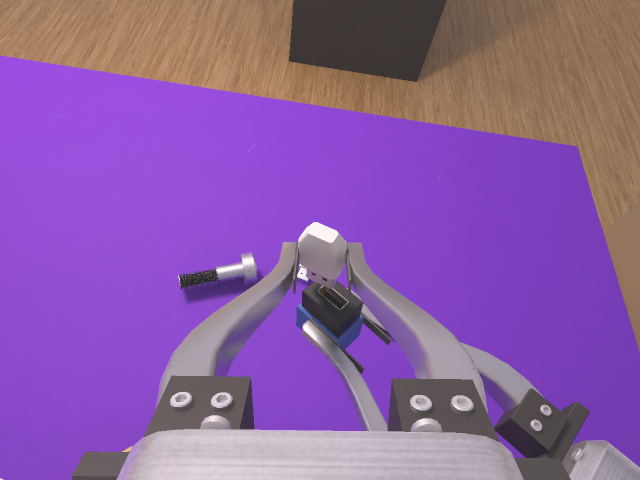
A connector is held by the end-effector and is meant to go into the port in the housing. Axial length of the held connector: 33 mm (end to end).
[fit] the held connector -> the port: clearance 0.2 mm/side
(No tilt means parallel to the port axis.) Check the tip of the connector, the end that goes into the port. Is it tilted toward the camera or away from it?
Away from it
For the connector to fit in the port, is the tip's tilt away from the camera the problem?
Yes
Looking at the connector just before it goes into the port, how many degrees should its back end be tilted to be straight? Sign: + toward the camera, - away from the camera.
-1.7°
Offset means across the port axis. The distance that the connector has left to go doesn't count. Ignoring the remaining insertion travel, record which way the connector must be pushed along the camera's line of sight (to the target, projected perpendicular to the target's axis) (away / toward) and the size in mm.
Toward, 3.6 mm
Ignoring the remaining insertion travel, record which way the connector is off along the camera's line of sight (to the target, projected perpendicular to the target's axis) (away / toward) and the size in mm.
Away, 3.6 mm
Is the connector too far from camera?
Yes
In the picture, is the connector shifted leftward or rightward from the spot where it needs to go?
It's shifted leftward.
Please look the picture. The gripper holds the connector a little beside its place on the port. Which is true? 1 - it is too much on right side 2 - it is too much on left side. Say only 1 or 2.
2
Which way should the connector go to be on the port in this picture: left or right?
right
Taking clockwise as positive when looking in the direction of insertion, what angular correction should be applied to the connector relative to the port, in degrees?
15.0°
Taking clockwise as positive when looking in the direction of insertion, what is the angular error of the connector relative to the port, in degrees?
-15.0°
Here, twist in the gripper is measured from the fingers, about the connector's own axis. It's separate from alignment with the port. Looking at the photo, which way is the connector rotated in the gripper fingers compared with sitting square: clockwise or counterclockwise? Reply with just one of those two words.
clockwise
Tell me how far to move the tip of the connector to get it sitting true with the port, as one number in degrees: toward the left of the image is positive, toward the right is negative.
2.4°
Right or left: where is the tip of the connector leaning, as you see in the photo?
right
